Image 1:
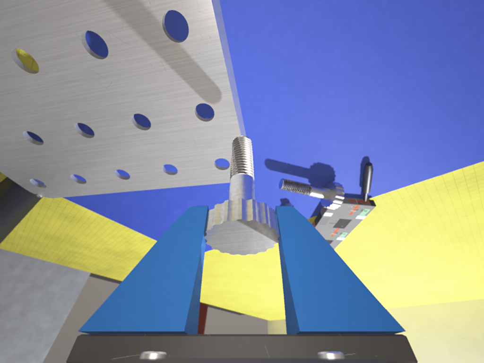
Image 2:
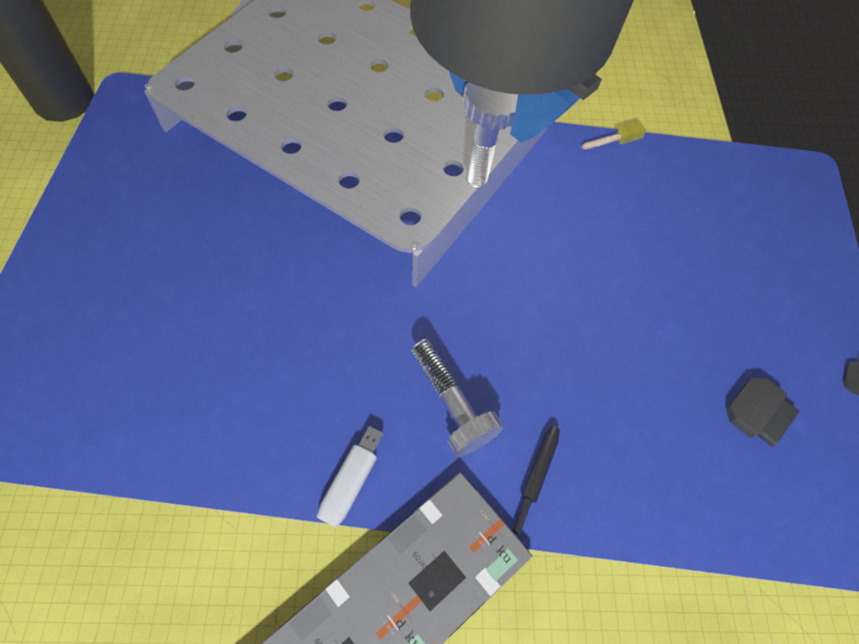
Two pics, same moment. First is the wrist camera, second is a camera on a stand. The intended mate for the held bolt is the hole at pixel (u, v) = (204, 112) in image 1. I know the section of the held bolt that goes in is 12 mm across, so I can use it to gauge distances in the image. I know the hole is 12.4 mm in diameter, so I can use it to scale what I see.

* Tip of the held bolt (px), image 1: [242, 143]
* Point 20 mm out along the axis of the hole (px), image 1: [198, 130]
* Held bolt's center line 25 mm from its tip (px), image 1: [242, 172]
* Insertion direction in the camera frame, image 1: [0.05, -0.73, 0.68]
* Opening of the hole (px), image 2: [453, 168]
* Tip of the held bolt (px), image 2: [476, 179]
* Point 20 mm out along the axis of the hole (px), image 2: [455, 144]
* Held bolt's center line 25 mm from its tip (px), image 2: [483, 147]
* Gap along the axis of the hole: 18.3 mm
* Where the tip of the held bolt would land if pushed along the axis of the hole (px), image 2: [472, 200]
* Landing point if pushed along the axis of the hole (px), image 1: [243, 126]
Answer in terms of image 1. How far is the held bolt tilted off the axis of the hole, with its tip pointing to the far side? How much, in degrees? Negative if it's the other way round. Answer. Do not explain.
1
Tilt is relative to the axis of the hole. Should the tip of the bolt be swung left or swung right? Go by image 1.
It should be swung right.
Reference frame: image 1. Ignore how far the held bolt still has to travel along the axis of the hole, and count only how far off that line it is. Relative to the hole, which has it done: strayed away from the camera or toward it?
away
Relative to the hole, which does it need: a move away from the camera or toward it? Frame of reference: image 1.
toward
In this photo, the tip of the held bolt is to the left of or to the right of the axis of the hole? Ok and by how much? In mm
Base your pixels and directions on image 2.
13.7 mm right
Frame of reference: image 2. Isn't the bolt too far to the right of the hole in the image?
Yes
